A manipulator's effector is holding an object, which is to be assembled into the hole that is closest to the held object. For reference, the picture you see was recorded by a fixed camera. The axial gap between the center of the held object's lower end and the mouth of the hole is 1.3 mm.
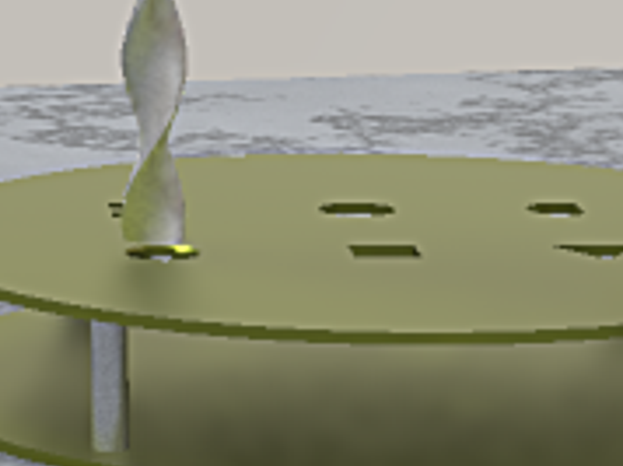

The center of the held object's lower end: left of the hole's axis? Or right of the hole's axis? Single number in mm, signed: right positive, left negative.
-1.4

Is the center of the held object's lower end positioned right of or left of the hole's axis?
Left

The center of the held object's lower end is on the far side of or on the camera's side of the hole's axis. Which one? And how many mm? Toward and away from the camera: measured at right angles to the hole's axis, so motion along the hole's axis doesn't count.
Can't tell exactly from this view: probably between 5.0 mm to the camera's side and 6.0 mm to the far side. A closer look or another angle would help.
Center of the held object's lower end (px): (153, 241)
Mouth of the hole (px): (162, 252)
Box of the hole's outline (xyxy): [126, 245, 199, 259]
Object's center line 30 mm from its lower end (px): (154, 40)
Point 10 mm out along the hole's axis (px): (162, 185)
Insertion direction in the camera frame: [-0.05, 0.97, 0.23]
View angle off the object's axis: 77 degrees
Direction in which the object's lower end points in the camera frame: [-0.06, 0.96, 0.26]
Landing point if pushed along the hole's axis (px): (153, 250)
